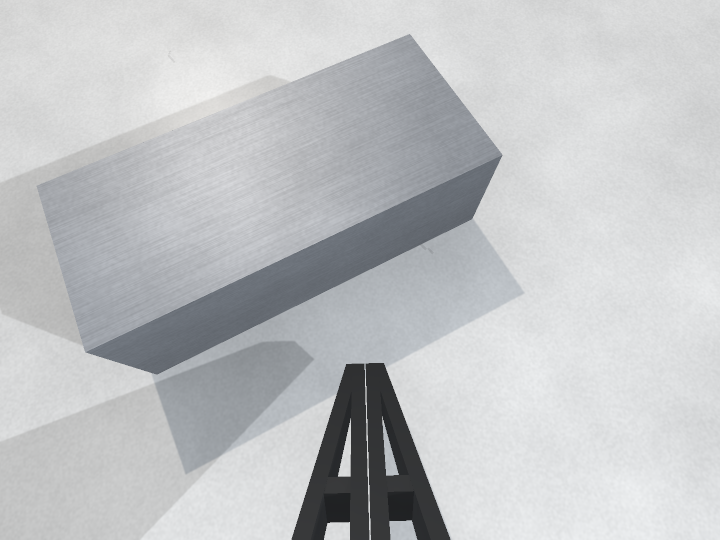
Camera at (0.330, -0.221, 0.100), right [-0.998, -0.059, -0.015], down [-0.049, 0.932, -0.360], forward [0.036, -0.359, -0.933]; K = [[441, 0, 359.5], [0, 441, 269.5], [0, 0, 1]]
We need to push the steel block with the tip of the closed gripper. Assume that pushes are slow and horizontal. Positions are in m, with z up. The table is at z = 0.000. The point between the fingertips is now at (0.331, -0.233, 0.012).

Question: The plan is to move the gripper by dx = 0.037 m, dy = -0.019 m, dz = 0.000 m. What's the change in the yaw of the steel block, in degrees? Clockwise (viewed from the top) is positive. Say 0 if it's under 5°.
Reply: 19

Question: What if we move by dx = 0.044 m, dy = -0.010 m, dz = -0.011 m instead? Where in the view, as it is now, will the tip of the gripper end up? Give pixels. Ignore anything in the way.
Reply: (177, 323)

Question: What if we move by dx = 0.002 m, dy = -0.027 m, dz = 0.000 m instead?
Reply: (363, 245)

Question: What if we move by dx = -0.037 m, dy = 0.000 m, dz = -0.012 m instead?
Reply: (534, 389)
